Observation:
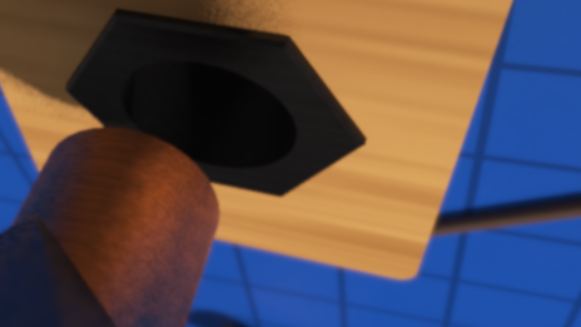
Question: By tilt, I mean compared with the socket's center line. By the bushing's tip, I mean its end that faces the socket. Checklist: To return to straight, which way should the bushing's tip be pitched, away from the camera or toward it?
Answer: The tip should be pitched 16° toward the camera.
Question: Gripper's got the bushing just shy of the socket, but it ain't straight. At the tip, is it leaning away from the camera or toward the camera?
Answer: Away
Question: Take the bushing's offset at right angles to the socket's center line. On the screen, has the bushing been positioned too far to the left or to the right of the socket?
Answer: It has been positioned too far to the left.
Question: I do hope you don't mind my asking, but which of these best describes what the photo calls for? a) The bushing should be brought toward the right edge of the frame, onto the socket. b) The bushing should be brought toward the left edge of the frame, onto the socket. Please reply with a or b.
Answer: a
